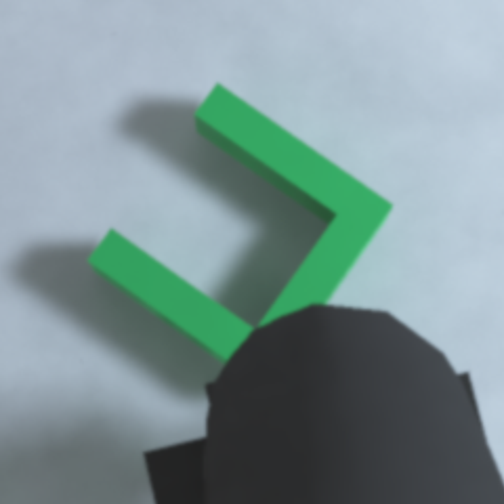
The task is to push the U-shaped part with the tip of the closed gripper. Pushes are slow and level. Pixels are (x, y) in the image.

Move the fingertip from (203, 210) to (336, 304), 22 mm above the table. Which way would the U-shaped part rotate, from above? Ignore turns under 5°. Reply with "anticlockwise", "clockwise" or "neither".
neither
